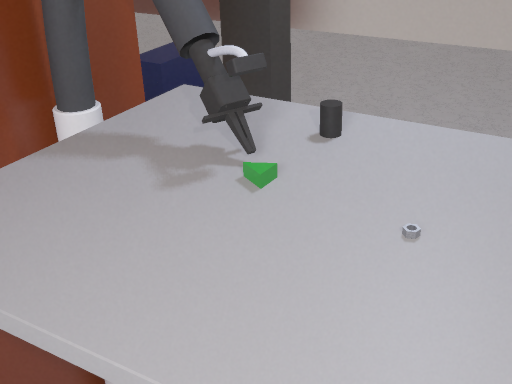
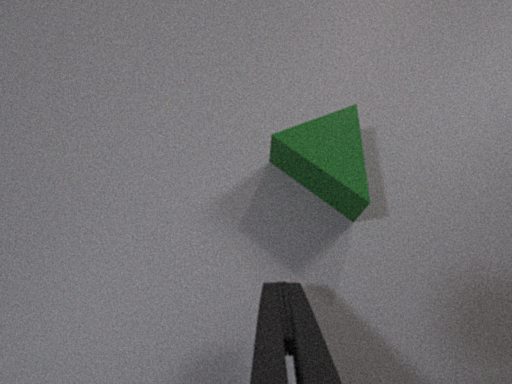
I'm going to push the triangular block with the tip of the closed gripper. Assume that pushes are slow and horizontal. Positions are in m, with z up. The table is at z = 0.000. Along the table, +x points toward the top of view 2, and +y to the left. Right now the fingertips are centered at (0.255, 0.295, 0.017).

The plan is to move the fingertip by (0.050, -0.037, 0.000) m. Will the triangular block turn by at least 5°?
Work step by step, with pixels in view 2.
The push goes from (281, 289) to (359, 173).
In view 2, it goes mostly up.
The center of mass is at (326, 158). Projected to the push's height, it's at (328, 151).
The push's line passes right of the center of mass.
Pushing up, right of the center of mass, turns it counterclockwise.
Answer: Yes

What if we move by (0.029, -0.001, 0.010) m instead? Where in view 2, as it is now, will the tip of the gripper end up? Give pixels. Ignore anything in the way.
(283, 208)

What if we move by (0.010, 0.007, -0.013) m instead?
(262, 269)
